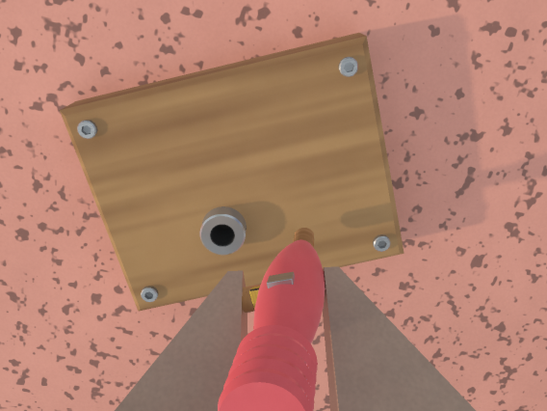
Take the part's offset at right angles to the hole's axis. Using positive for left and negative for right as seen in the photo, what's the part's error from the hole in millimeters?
-20.0 mm
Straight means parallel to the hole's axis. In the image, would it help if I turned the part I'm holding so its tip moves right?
No
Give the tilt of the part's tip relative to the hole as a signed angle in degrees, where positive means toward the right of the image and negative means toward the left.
+8°
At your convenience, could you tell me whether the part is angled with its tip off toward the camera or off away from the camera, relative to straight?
Away
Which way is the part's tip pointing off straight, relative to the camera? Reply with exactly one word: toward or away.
away
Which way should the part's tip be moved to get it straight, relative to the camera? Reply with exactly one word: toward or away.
toward
